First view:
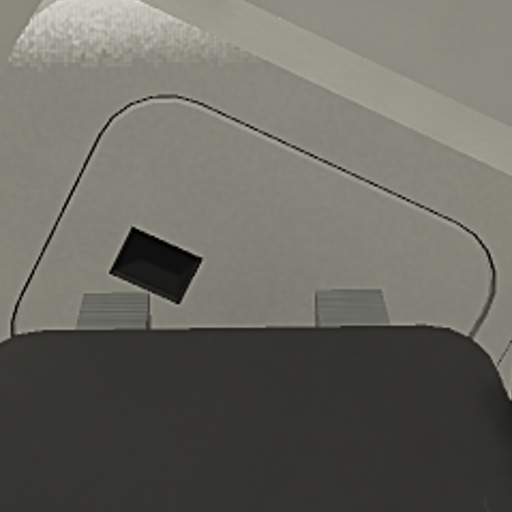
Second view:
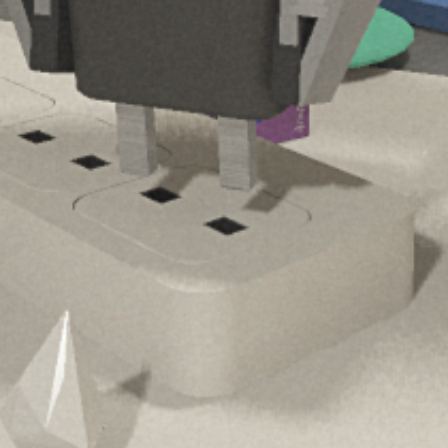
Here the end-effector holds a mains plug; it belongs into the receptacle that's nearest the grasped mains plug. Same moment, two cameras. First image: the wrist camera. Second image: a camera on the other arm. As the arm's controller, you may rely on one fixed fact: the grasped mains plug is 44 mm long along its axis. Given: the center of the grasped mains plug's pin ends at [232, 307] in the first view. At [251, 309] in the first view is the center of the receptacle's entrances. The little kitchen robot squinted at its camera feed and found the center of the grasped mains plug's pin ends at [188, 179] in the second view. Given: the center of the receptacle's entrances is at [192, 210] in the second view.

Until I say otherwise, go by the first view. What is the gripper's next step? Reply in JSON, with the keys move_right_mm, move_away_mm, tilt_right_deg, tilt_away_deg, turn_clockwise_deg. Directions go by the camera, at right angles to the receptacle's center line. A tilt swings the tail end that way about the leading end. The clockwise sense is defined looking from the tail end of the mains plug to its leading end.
{"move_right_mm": 1.9, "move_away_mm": 4.8, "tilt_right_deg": 0, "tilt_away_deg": -1, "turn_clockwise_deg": 27}
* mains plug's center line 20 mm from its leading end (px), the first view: [234, 425]
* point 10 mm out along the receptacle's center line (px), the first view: [254, 357]
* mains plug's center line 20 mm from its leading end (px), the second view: [183, 86]
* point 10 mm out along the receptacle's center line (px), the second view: [189, 166]
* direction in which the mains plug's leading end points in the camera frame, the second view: [-0.06, 0.91, 0.41]
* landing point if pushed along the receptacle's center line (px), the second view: [191, 220]
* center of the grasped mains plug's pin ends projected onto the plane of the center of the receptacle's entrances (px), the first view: [231, 266]
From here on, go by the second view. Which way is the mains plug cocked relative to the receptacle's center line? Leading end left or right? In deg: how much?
0°
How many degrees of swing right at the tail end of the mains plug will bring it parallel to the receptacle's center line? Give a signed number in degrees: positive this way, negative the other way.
0
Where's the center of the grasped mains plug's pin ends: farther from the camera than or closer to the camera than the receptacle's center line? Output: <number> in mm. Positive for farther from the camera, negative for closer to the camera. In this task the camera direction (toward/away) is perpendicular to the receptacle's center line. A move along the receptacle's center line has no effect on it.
-5.2
